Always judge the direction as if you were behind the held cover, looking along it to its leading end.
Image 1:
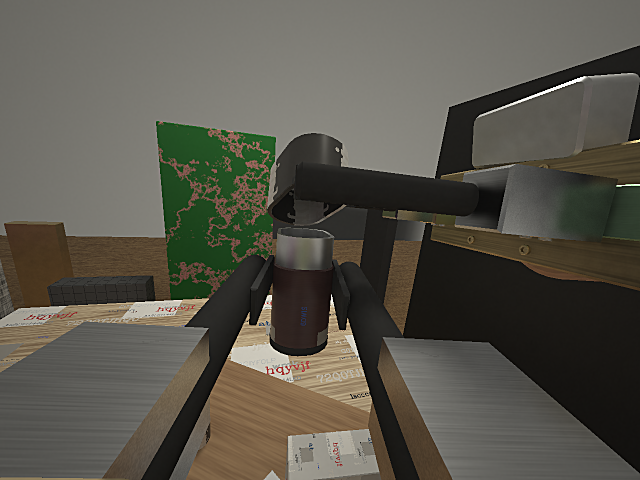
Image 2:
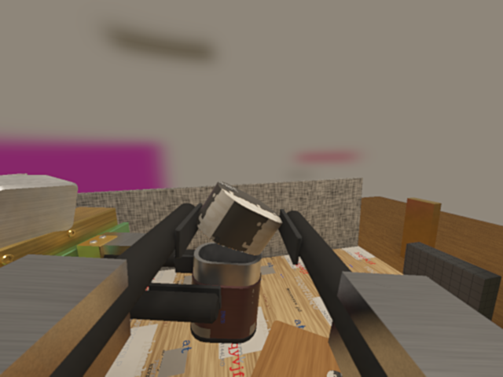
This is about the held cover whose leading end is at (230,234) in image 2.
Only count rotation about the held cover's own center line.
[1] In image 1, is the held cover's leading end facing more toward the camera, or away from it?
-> Toward
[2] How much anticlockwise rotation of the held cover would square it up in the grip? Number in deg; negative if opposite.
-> -24
